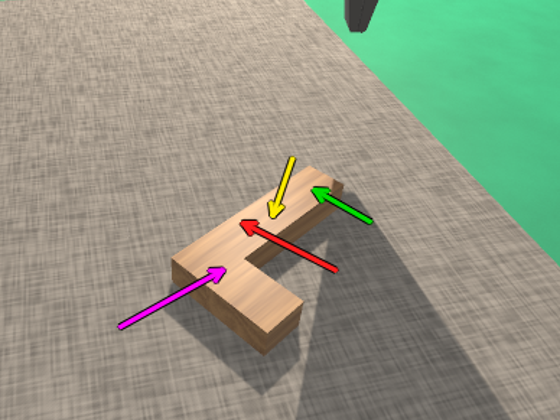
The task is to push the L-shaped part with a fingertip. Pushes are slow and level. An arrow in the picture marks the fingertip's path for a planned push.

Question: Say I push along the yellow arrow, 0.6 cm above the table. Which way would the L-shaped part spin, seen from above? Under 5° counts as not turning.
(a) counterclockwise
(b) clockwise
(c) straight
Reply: b
